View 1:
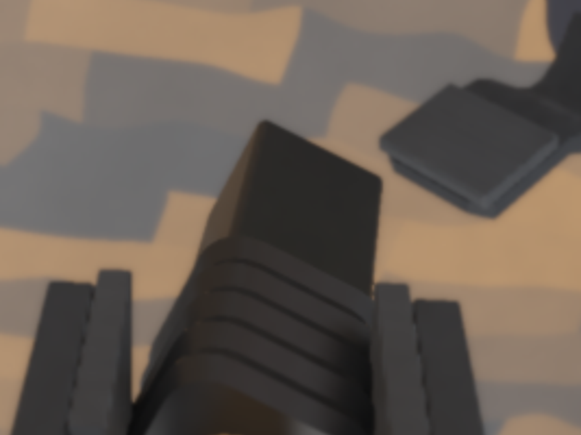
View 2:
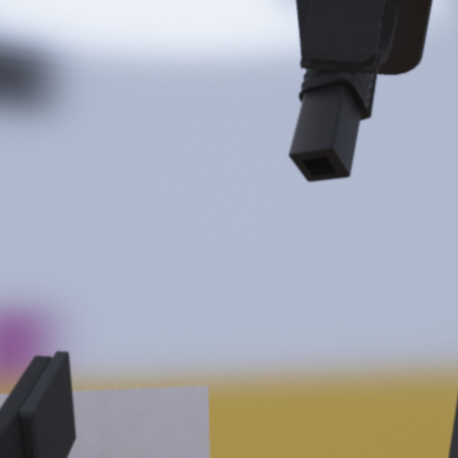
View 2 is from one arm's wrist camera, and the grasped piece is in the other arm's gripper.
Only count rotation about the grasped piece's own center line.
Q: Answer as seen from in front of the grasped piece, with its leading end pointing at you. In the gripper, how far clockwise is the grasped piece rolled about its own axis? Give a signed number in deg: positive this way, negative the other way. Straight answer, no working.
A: -24

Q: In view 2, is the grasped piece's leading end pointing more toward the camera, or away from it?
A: Toward

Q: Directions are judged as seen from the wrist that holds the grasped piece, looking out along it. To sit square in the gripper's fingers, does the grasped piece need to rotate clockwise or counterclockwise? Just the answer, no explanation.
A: Counterclockwise

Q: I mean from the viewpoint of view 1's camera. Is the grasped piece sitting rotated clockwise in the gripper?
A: Yes

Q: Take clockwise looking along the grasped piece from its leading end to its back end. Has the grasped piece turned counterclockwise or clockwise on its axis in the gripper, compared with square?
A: Counterclockwise
